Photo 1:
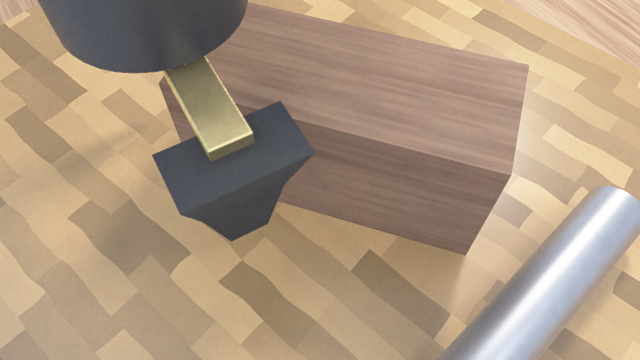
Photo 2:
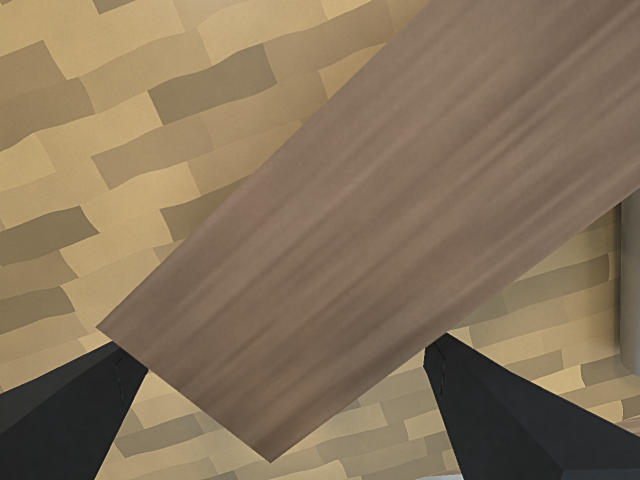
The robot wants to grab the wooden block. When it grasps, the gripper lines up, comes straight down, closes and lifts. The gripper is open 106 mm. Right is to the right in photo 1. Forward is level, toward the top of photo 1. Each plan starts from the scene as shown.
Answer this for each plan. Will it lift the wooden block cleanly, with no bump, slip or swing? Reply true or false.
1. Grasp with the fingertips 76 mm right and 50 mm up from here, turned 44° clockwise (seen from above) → false
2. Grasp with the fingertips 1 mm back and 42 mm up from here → false
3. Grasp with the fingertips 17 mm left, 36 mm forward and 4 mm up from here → false
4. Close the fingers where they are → false
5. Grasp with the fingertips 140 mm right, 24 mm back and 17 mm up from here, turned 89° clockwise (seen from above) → false
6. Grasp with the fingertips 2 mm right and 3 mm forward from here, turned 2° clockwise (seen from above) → false
